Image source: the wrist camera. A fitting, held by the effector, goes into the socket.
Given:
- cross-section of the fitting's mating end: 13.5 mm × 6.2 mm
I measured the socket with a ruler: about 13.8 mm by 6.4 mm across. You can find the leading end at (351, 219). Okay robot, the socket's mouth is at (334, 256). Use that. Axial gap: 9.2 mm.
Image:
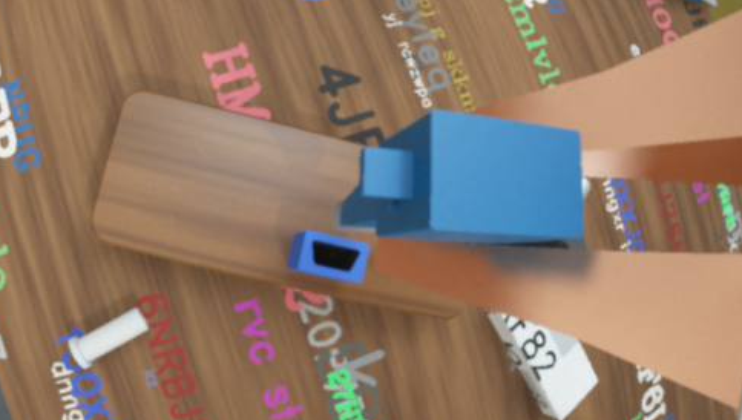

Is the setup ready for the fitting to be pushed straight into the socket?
Not yet. Twist the fitting 9° clockwise, as seen from its back end. Shift the fitting 8.8 mm down in the image and 3.1 mm closer to the camera. Then guide it straight in.
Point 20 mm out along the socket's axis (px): (357, 256)
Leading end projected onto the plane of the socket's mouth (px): (341, 222)
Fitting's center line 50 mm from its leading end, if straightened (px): (440, 196)
